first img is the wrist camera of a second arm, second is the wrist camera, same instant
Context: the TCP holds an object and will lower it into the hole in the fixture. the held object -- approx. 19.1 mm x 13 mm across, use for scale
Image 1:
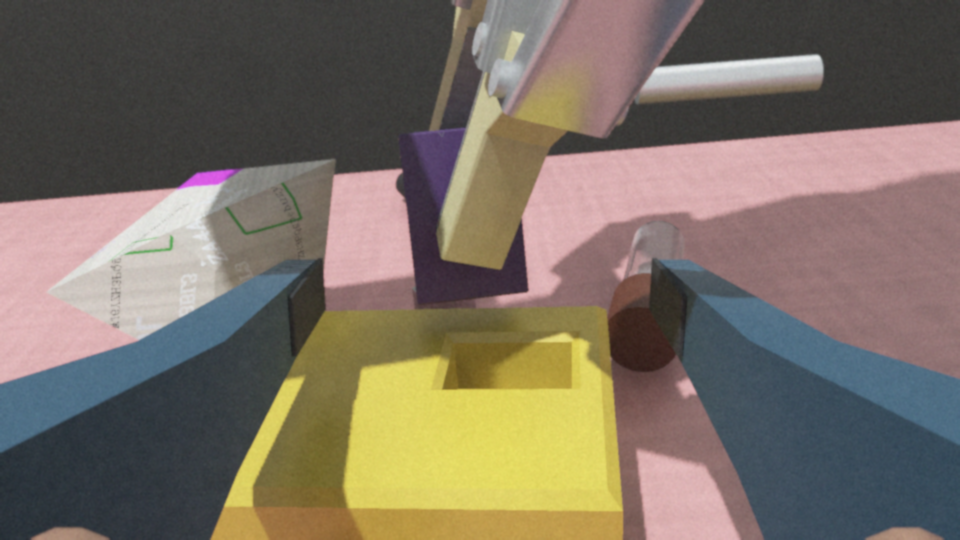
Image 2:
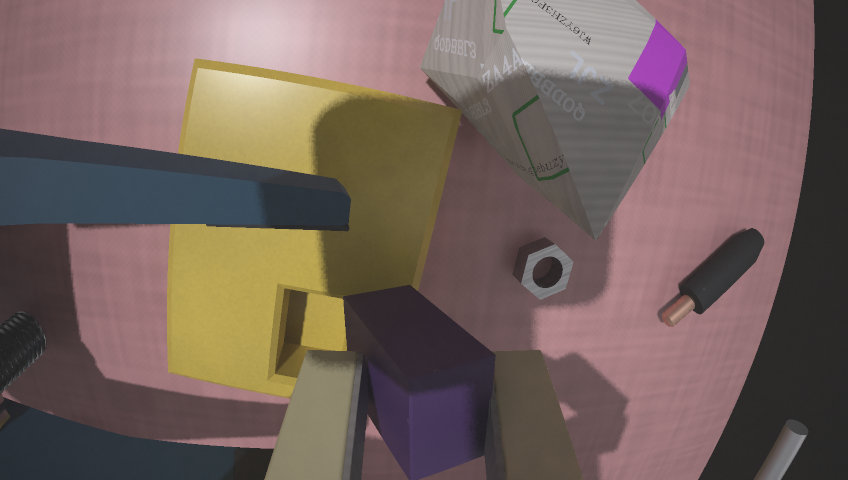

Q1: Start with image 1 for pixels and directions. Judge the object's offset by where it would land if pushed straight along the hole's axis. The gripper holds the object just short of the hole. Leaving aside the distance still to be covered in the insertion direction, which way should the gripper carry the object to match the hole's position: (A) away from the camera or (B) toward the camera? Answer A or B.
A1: B
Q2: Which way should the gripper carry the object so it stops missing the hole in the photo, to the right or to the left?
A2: It should carry it to the right.
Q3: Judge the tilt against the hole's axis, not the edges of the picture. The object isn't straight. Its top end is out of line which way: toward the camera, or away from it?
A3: away
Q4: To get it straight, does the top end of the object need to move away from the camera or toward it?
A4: Toward
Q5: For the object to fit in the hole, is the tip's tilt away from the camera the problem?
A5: No
